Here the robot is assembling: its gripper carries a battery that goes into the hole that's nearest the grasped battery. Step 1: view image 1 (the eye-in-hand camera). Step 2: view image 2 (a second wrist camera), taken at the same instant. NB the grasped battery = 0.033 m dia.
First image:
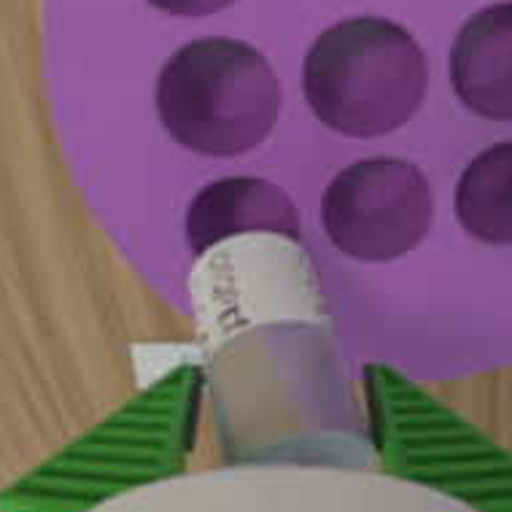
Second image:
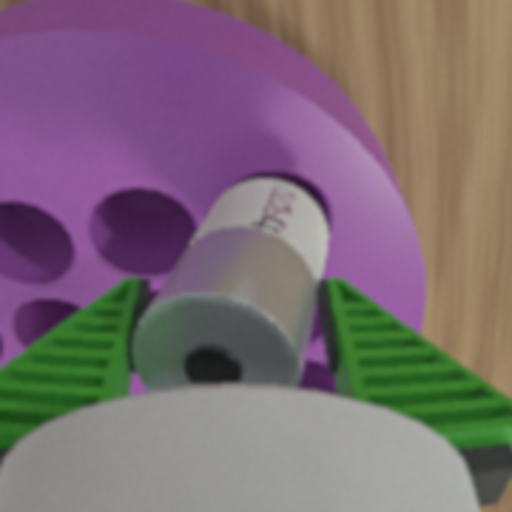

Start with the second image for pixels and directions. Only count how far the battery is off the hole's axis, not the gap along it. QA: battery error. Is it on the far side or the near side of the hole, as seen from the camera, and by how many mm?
Near side, 6.7 mm
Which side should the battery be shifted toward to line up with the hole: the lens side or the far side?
the far side
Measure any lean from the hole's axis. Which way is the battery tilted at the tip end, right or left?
Right
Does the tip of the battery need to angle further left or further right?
Further left
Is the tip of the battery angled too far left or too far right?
Too far right
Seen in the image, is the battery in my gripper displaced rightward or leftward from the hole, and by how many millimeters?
Leftward, 2.0 mm
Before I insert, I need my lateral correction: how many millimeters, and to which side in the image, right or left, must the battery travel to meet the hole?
2.0 mm, right
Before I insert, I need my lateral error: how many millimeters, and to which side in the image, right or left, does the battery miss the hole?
2.0 mm, left
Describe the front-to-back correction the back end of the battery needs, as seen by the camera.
Leaning away from the camera
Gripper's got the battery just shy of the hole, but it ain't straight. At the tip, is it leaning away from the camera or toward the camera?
Away
